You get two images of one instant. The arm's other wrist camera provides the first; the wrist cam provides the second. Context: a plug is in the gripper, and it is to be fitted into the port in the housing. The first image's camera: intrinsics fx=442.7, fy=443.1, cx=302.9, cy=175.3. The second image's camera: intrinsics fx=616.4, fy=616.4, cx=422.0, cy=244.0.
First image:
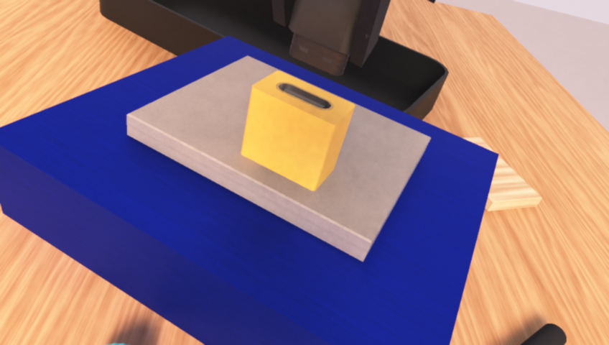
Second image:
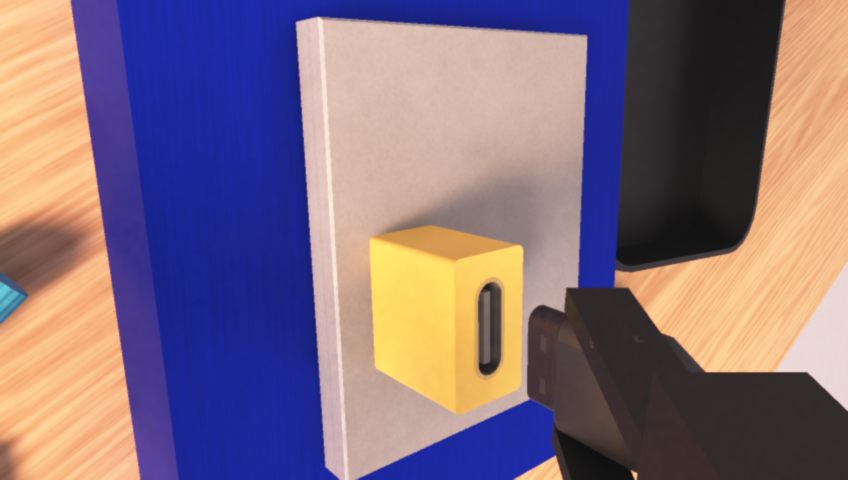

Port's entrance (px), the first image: [304, 95]
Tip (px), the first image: [315, 63]
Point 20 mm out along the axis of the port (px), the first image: [319, 37]
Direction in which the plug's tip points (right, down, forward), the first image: [-0.25, 0.74, 0.62]
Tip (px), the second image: [537, 352]
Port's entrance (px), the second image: [489, 329]
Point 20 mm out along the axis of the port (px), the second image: [574, 361]
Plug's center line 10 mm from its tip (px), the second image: [583, 373]
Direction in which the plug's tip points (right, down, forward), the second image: [-0.62, -0.21, 0.76]
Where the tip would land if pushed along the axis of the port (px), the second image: [489, 333]
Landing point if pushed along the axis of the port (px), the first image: [307, 97]
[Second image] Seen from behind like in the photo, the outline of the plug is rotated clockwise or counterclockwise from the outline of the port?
counterclockwise
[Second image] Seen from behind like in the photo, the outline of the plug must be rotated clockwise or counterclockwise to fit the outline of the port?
clockwise
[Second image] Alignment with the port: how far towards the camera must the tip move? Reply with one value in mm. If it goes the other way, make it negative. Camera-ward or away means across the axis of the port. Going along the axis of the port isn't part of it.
0.4
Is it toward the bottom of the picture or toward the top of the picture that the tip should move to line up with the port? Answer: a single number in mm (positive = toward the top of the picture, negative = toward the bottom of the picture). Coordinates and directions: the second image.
0.8
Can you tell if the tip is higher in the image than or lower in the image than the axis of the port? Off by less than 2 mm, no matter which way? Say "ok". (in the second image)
ok
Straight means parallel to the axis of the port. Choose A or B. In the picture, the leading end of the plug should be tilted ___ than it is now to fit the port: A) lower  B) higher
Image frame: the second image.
A
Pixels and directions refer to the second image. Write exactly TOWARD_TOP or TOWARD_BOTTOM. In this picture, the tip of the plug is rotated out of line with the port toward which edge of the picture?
TOWARD_TOP
